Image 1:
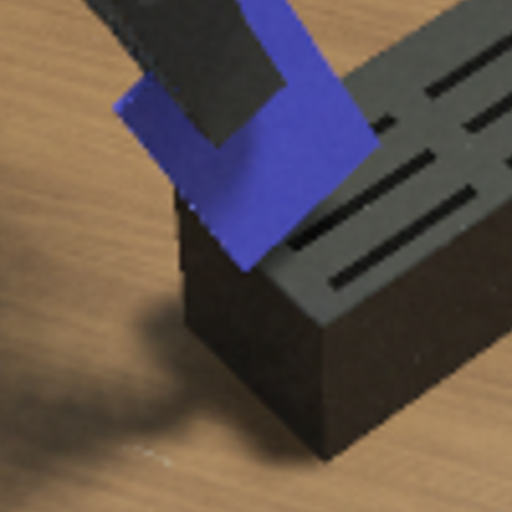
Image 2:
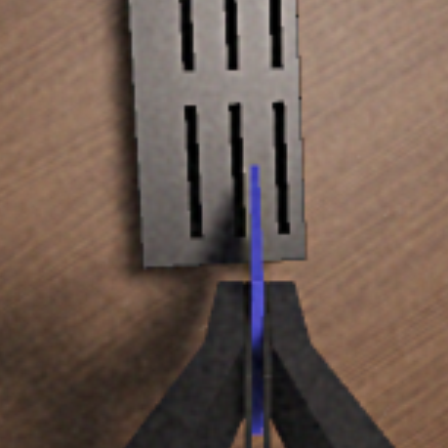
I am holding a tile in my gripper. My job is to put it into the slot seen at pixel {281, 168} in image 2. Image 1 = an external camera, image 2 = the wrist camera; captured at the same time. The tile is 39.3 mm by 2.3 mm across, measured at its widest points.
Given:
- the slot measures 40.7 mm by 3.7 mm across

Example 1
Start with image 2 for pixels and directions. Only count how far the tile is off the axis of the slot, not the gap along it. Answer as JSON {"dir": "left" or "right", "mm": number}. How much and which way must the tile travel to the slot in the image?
{"dir": "right", "mm": 9.7}

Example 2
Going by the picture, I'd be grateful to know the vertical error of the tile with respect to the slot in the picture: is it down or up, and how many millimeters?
Down, 17.5 mm

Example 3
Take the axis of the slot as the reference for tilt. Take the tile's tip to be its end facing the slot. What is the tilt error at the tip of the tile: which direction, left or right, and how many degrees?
Right, 5.0°

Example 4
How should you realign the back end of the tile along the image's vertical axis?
Tilt it up

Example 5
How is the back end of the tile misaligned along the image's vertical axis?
Tilted down
